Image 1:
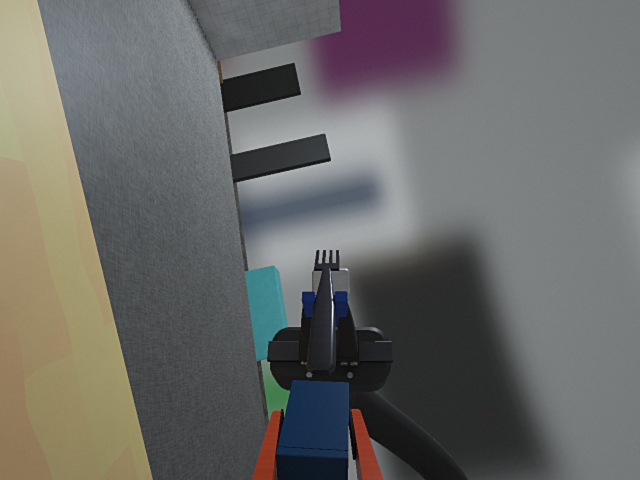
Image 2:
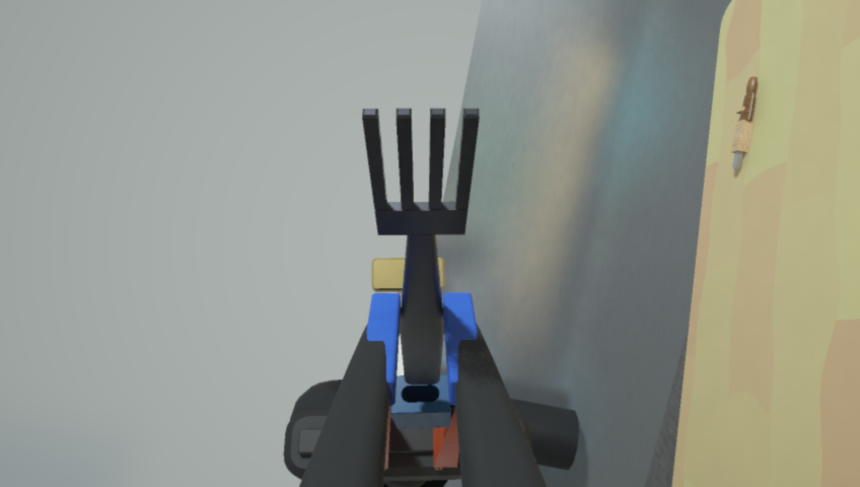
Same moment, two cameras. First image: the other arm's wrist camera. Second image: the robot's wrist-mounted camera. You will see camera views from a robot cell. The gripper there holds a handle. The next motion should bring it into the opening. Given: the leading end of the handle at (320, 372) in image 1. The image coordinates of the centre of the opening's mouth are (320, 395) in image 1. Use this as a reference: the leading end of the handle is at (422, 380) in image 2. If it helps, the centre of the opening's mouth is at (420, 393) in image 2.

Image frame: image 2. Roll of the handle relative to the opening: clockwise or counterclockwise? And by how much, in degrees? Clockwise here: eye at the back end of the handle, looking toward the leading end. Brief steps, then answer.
Across its leading end, its midline runs from (411, 380) to (432, 380)
Matched to the opening, that would run from (411, 381) to (432, 380)
So it's rolled about 1° clockwise
Answer: 1° clockwise
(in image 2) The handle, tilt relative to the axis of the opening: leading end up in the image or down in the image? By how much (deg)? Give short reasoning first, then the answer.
Leading end at (422, 380)
50 mm back along its center line: (421, 335)
If it were straight, that would be at (416, 343)
The difference has a component of 8.2 px up in the image
At about 3.16 px/mm, that's 8.2 / 3.16 = 2.6 mm
Its back end leans asin(2.6 / 50) = 3° that way, so its leading end points down in the image
Answer: 3° down
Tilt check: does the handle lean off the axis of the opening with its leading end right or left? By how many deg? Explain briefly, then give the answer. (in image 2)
Leading end at (422, 380)
50 mm back along its center line: (421, 335)
If it were straight, that would be at (416, 343)
The difference has a component of 5.4 px right
At about 3.25 px/mm, that's 5.4 / 3.25 = 1.7 mm
Its back end leans asin(1.7 / 50) = 2° that way, so its leading end points left
Answer: 2° left
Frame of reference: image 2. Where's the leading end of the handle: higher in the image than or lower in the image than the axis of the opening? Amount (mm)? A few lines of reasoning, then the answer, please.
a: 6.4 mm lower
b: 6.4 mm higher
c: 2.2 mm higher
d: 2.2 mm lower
Leading end at (422, 380), opening at (420, 393)
Gap along the axis ≈ 13.0 mm
Pushed straight in, it lands at (423, 388)
Its miss has a component of 5.5 px up in the image
Scale that way ≈ 2.52 px/mm
Offset = 5.5 / 2.52 = 2.2 mm
Answer: c
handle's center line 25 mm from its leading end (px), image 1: (322, 341)
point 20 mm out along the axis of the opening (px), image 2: (418, 382)
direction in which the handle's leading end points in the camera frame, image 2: [-0.01, 0.48, 0.88]
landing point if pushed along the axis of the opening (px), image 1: (318, 391)
